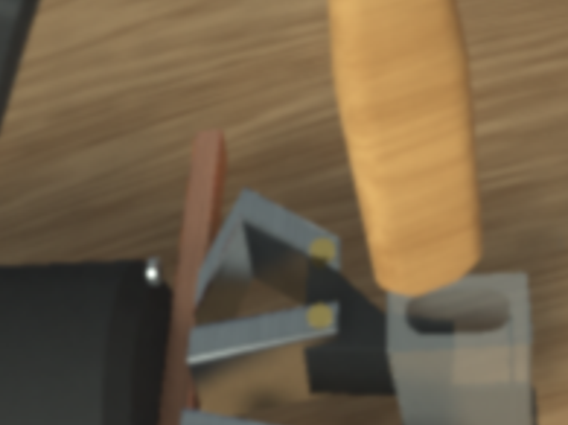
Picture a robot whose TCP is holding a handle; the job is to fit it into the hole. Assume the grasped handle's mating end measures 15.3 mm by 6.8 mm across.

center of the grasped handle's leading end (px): (431, 277)
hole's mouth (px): (458, 311)
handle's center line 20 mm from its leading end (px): (418, 183)
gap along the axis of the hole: 1.48 cm
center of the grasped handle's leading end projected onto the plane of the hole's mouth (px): (439, 335)

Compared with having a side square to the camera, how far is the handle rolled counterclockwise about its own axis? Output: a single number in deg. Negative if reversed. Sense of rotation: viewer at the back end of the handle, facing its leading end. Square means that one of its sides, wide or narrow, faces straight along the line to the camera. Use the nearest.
16

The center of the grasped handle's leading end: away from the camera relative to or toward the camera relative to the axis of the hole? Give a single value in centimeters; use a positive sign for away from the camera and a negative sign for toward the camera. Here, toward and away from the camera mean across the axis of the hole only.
-0.38

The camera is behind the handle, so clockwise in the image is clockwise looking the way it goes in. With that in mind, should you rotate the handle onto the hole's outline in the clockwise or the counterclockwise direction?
Rotate it in the clockwise direction.

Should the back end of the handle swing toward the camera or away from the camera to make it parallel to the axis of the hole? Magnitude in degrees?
0°
